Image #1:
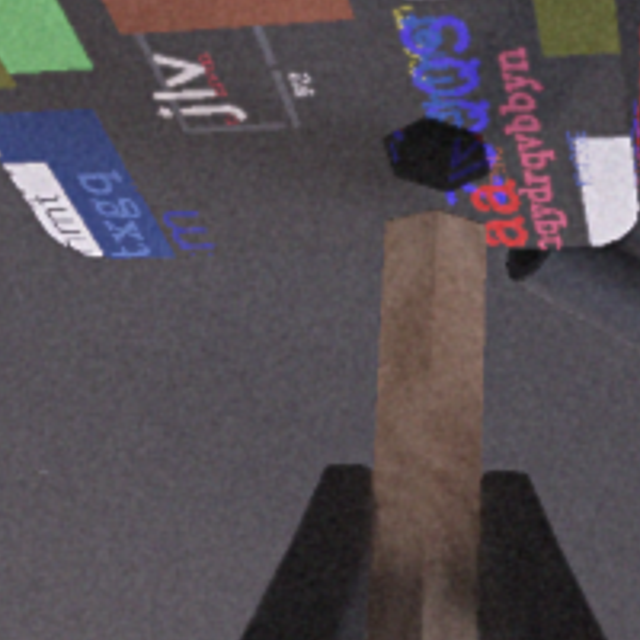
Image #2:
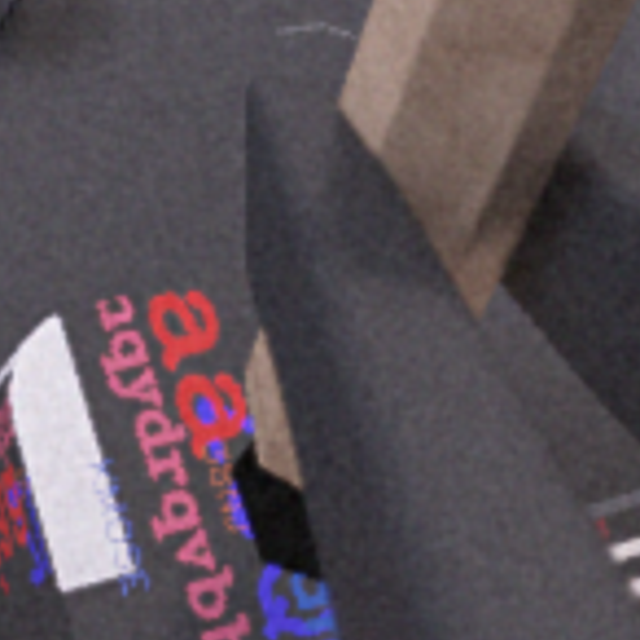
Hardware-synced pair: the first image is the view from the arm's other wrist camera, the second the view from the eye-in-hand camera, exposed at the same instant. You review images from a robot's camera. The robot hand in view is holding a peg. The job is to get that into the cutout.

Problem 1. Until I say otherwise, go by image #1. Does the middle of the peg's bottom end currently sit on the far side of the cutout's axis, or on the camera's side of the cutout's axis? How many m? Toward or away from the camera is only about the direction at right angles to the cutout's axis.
0.004 m to the far side

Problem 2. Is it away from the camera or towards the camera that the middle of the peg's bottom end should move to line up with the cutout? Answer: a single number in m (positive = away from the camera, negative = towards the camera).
-0.004

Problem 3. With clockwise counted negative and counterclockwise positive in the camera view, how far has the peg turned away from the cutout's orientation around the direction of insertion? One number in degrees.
-14.1°

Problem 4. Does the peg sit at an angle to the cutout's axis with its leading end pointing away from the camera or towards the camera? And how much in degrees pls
11.4 deg towards

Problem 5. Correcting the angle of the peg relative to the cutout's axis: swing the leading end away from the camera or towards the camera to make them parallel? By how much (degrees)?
11.4 deg away

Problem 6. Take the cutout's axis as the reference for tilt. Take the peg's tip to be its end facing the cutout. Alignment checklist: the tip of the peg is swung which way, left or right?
left

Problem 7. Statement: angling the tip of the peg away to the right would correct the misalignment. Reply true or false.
true
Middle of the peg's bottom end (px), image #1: (435, 232)
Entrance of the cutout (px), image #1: (437, 155)
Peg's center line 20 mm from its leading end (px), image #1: (429, 399)
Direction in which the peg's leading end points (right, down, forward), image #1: [0.04, -0.95, 0.30]
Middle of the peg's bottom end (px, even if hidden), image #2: (322, 423)
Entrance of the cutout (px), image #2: (310, 496)
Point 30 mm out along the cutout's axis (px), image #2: (446, 416)
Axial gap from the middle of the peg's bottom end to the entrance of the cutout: 0.008 m
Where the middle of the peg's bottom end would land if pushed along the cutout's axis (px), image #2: (292, 444)
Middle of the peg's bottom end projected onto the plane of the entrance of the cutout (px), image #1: (443, 178)
